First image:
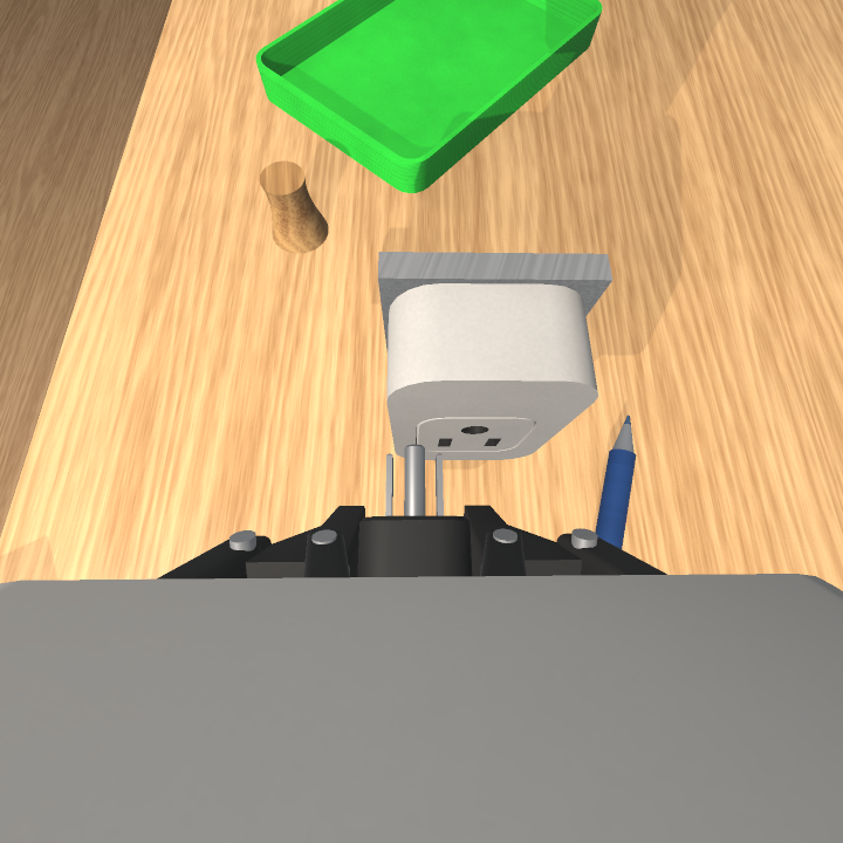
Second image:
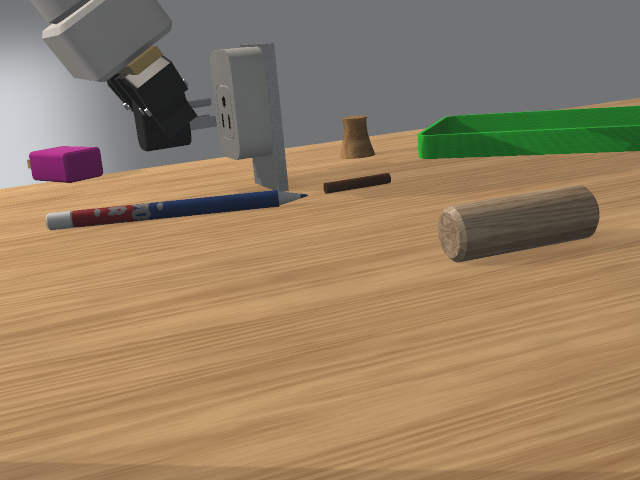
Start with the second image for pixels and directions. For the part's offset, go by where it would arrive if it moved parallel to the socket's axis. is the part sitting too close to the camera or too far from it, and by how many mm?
too far from the camera, 14 mm

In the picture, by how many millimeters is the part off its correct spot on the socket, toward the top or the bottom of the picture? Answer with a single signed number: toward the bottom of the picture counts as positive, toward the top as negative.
-1 mm
